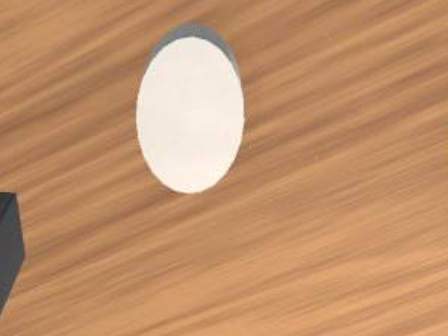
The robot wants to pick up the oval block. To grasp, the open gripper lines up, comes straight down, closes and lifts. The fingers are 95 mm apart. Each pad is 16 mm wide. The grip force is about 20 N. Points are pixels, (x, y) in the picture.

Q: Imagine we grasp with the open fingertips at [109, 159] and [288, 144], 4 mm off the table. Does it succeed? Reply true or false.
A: true
